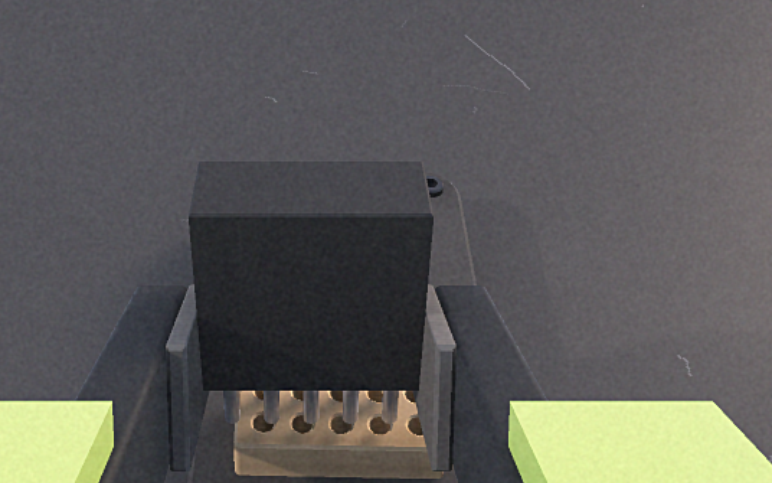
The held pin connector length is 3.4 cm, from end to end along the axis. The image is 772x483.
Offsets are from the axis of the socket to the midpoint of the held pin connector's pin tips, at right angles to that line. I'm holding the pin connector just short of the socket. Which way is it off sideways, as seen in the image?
Left.
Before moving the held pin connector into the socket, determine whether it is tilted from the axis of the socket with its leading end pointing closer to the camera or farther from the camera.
closer
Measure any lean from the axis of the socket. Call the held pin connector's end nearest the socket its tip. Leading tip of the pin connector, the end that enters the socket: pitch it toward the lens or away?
Away
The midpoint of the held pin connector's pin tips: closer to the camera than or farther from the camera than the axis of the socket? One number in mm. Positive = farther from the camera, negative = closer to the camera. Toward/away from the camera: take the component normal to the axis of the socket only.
-0.4
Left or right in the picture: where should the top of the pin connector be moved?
Right
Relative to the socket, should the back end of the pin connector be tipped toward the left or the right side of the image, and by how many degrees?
Toward the right side, 2 degrees
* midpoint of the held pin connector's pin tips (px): (311, 403)
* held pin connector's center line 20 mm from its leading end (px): (311, 285)
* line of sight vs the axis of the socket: 36°
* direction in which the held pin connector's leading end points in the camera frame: [0.00, 0.84, 0.54]
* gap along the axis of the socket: 0.9 mm
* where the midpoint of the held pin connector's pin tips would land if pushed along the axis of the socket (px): (310, 407)
